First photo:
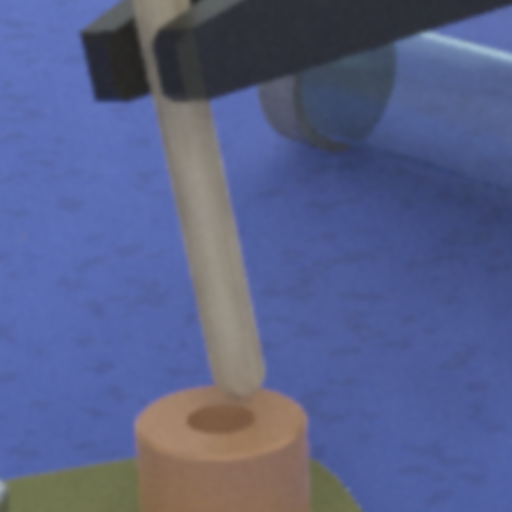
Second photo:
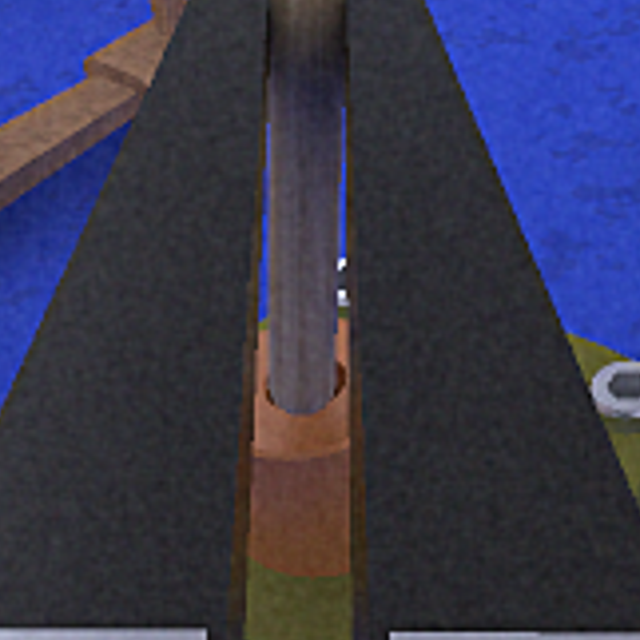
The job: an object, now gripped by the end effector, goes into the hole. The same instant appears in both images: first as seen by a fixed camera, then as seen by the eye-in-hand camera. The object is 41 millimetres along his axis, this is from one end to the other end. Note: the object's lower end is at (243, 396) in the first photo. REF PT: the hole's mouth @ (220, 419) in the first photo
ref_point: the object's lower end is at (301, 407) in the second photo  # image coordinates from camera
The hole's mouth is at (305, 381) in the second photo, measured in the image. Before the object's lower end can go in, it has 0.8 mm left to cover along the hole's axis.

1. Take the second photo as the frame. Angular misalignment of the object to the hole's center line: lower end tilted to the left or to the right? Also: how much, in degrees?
Left, 9.8°
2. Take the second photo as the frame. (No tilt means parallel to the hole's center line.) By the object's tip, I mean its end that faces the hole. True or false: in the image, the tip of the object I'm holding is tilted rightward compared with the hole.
False
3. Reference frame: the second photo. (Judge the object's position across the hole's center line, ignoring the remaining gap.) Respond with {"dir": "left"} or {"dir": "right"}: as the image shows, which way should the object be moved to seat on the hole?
{"dir": "right"}
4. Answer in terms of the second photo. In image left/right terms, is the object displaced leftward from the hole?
Yes
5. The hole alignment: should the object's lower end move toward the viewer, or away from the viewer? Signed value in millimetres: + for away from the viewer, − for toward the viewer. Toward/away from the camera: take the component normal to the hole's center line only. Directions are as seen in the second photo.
3.7
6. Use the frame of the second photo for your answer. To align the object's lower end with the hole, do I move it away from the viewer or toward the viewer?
Away
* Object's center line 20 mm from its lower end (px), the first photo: (199, 187)
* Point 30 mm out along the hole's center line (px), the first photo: (201, 102)
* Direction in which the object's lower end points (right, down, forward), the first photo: [0.15, 0.90, 0.42]
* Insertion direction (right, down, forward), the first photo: [0.00, 0.87, 0.50]
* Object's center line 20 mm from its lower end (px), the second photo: (304, 178)
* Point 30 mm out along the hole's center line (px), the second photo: (233, 36)
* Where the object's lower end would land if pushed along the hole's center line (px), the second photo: (303, 415)
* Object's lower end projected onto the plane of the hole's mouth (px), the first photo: (244, 404)
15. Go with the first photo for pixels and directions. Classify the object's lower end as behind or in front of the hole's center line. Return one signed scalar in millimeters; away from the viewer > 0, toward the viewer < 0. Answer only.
3.0
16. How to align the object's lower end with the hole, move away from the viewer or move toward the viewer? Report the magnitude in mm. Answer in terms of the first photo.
Toward, 3.0 mm
